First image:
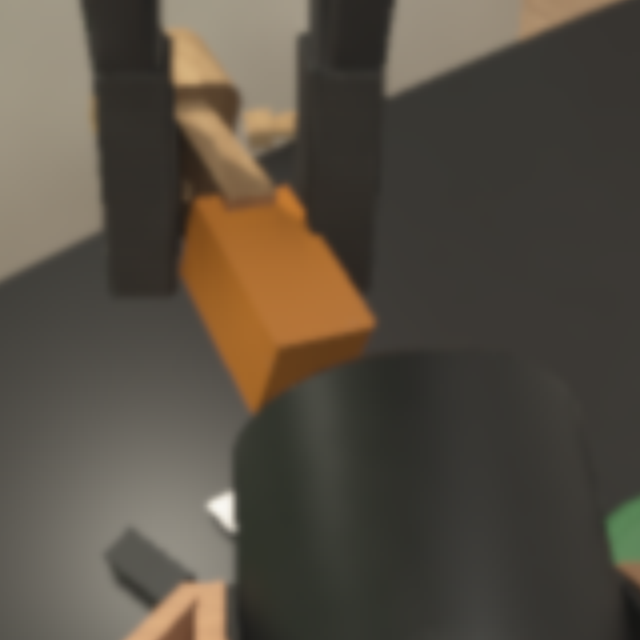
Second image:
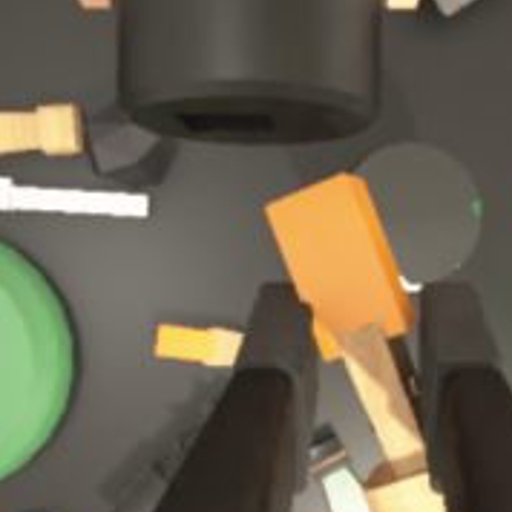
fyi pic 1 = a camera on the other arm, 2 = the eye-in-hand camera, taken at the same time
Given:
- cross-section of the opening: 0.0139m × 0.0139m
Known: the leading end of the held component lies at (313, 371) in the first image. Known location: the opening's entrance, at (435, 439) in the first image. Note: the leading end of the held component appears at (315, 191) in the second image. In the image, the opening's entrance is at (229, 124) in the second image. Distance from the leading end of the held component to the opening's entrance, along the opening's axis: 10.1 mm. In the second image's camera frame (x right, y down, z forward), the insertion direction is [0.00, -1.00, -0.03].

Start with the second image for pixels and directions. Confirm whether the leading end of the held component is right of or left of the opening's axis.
Right

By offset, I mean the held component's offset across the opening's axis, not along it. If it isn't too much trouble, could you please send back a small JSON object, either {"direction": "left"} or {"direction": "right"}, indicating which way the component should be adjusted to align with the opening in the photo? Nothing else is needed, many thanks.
{"direction": "left"}

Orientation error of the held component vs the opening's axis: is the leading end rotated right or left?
Left

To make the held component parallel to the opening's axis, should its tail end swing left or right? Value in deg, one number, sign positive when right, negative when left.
-21

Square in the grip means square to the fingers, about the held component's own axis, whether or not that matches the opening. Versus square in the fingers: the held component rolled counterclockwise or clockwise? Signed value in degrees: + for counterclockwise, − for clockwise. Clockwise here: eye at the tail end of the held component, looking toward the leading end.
11

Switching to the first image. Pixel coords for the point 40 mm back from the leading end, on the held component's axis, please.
(190, 158)

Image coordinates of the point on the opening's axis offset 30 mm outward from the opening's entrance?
(400, 241)

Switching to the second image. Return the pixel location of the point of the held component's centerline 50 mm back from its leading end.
(433, 494)

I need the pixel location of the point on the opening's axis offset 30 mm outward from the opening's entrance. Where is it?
(229, 321)

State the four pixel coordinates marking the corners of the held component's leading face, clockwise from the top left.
(267, 205), (343, 173), (359, 178), (289, 208)

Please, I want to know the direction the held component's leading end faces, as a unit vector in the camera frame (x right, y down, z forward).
[-0.36, -0.93, -0.03]

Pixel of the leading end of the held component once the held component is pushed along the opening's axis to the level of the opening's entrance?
(315, 125)

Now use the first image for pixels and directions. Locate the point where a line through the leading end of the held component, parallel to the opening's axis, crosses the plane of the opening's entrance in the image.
(320, 445)

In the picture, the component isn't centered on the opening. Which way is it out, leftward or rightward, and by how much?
Leftward, 13 mm
